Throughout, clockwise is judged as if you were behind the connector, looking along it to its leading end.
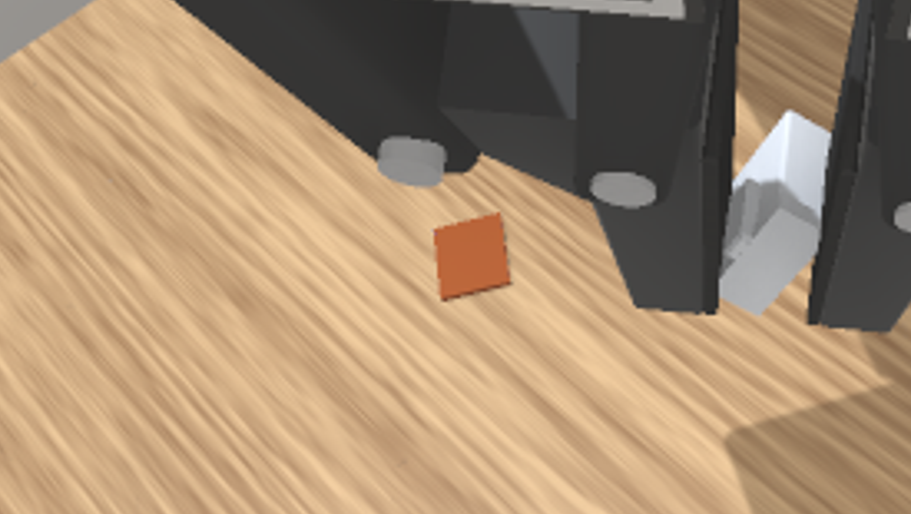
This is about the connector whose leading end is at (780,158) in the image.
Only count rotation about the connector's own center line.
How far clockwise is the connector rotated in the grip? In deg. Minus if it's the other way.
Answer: 28
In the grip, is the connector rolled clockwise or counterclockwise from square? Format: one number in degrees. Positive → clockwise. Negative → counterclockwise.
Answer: 28
